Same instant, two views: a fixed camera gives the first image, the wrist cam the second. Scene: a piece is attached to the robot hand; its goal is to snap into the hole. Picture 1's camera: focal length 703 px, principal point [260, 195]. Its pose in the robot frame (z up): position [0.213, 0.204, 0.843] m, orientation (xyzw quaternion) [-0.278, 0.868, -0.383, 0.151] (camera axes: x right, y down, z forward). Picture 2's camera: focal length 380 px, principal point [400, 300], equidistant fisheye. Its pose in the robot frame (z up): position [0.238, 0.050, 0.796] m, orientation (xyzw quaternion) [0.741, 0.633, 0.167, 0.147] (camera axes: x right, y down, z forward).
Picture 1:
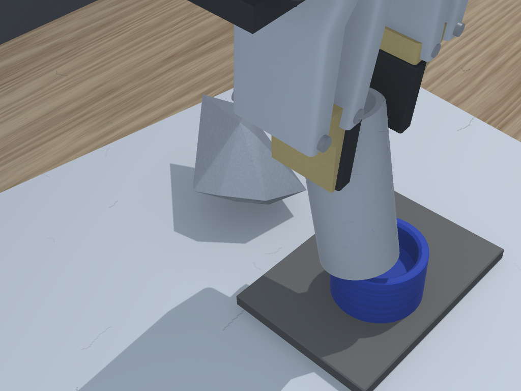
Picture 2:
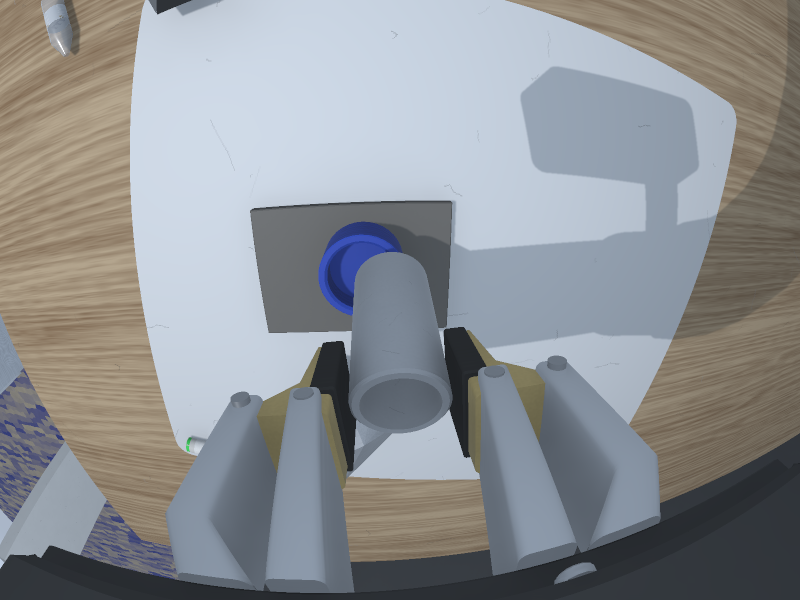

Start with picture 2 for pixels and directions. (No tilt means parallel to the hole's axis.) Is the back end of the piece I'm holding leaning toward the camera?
No.
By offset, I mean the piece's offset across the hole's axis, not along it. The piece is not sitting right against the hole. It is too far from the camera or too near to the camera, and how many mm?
Too far from the camera, by 0.7 mm.
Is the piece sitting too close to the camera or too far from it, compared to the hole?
Too far
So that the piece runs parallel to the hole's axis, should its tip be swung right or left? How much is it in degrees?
0°
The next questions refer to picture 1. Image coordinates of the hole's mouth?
[379, 247]
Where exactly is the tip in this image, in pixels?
[358, 253]
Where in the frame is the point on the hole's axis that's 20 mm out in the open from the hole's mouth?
[383, 207]
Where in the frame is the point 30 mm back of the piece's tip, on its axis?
[350, 185]
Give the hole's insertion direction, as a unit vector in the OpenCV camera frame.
[0.05, 0.75, 0.66]
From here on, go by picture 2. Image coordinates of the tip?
[391, 283]
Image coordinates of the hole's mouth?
[362, 277]
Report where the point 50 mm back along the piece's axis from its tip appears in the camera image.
[398, 377]
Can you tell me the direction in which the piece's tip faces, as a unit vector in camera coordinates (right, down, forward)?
[-0.06, -0.59, 0.81]
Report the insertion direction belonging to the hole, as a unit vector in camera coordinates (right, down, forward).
[-0.06, -0.43, 0.90]
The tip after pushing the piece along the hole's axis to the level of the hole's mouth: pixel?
[390, 279]
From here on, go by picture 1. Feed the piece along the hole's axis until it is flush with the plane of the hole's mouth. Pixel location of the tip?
[358, 263]
